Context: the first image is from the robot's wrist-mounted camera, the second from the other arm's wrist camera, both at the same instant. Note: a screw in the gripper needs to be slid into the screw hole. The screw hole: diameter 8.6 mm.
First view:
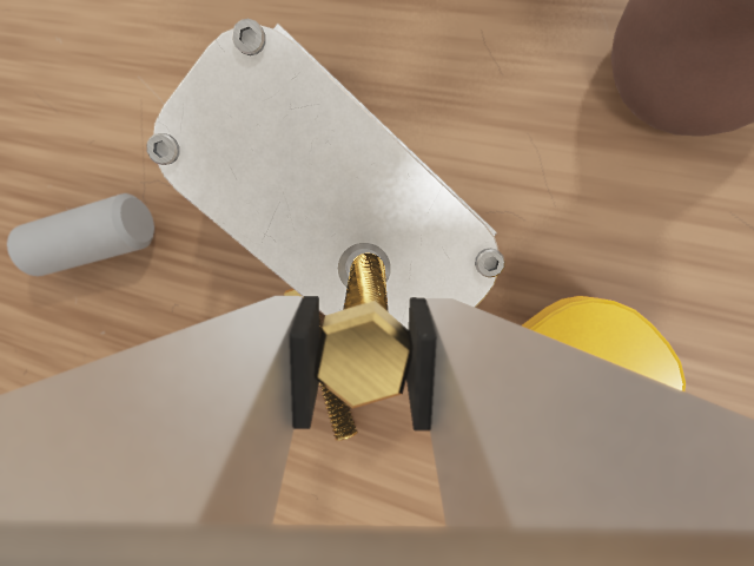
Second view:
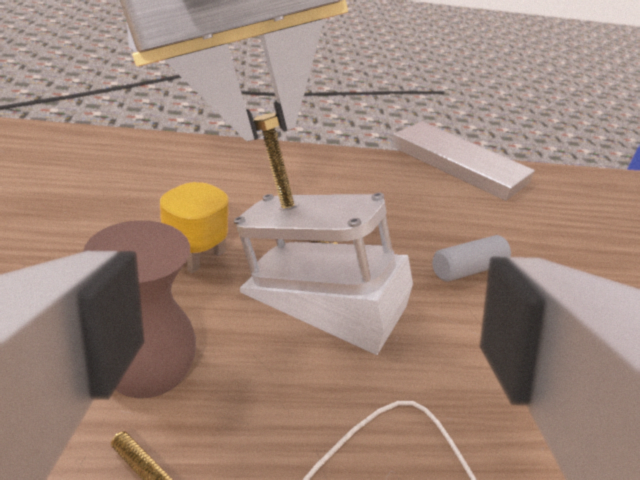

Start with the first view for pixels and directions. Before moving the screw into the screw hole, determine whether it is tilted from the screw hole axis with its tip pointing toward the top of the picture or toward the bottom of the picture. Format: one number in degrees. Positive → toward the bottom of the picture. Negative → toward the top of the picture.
-1
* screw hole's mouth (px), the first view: (364, 268)
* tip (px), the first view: (367, 268)
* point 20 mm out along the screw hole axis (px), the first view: (363, 293)
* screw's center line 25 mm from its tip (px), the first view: (366, 303)
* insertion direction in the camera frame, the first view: [0.00, -0.26, 0.96]
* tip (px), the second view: (288, 205)
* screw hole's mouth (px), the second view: (289, 205)
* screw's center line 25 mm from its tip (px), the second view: (276, 162)
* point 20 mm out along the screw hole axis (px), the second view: (280, 171)
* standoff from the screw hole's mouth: 0 mm
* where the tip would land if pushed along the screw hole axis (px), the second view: (288, 206)
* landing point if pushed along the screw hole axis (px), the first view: (367, 268)
